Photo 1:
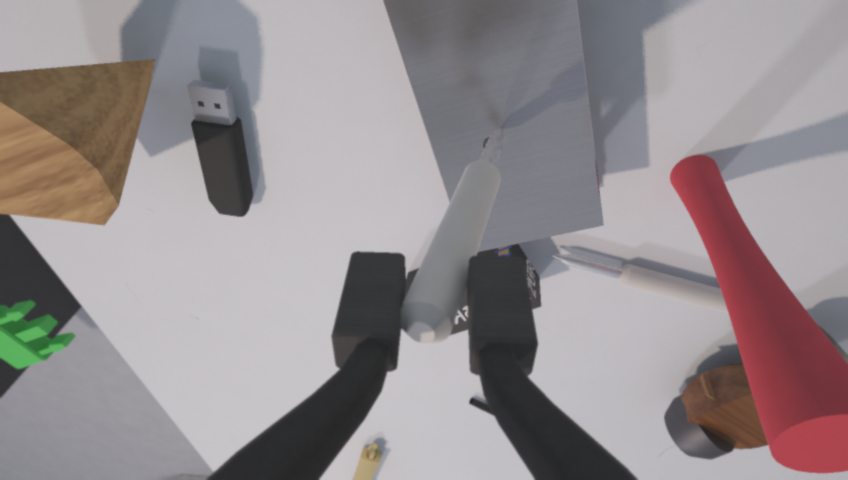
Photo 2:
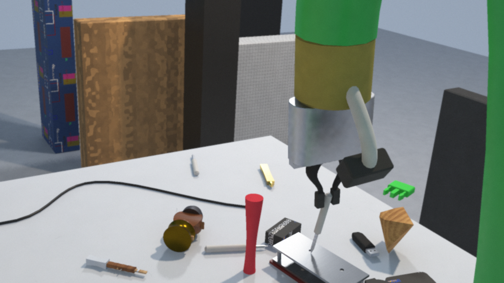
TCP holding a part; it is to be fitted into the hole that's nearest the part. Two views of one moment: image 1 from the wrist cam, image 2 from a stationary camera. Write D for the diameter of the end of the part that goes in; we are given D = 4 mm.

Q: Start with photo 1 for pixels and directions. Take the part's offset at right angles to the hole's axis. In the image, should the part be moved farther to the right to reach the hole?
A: No
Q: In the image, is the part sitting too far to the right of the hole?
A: Yes
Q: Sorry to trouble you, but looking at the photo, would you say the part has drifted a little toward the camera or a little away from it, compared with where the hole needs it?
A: toward
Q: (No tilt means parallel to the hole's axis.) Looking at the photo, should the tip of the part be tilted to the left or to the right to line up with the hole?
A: To the left.
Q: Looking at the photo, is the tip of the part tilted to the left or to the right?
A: To the right.
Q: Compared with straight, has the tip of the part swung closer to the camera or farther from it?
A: farther
